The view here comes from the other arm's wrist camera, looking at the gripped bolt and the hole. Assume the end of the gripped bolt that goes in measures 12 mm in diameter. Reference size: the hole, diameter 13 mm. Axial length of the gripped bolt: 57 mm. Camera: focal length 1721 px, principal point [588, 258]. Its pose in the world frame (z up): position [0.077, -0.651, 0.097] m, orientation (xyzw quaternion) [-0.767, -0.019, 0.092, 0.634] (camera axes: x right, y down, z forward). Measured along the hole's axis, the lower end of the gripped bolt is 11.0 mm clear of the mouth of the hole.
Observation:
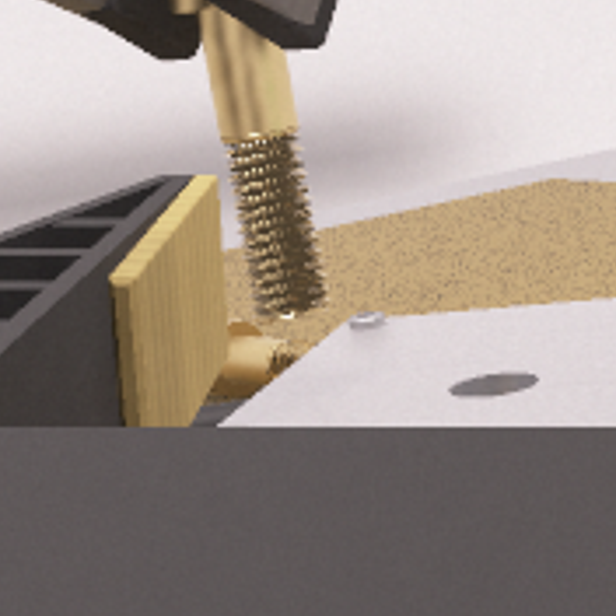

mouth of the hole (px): [493, 384]
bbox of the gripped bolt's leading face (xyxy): [254, 305, 330, 323]
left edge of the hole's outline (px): [448, 391]
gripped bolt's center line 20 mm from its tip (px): [268, 182]
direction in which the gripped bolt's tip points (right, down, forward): [0.15, 0.98, 0.15]
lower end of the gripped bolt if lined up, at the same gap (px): [484, 309]
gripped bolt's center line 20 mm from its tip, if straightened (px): [272, 182]
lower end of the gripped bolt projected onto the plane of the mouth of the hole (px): [303, 385]
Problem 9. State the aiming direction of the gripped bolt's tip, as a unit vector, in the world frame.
[0.04, -0.02, -1.00]
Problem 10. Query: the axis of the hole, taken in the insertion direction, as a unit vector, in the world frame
[0.00, 0.00, -1.00]
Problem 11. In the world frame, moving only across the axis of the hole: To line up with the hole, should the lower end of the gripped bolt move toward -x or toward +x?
+x
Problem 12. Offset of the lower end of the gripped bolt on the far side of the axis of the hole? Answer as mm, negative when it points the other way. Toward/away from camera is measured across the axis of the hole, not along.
17
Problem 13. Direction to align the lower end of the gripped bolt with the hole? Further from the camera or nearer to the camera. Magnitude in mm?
17 mm nearer
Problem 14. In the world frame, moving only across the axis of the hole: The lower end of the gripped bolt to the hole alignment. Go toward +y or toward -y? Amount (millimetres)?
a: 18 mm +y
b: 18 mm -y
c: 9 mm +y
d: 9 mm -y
d
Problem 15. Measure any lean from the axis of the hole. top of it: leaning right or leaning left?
left
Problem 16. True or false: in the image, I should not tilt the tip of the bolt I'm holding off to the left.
False
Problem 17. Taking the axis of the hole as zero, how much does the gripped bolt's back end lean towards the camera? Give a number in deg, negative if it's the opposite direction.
-2
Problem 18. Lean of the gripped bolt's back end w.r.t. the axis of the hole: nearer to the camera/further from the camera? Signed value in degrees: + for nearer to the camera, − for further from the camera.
-2
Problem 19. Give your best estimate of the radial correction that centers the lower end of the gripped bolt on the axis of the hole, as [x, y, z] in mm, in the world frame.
[31.1, -8.5, 0.0]
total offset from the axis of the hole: 32 mm
